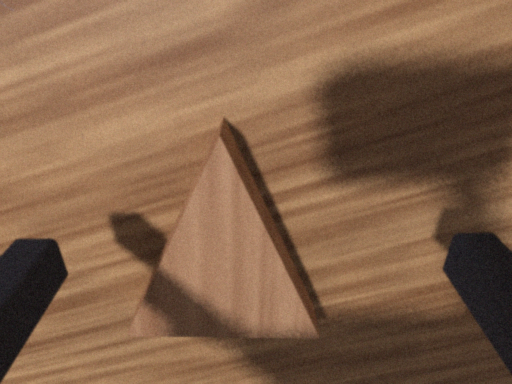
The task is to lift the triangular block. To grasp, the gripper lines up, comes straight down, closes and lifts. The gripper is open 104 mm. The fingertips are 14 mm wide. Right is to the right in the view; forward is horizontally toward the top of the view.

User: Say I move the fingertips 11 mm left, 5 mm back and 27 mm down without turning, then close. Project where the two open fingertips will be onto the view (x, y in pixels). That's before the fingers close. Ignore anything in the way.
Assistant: (71, 215) and (375, 211)

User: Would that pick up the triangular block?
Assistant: Yes
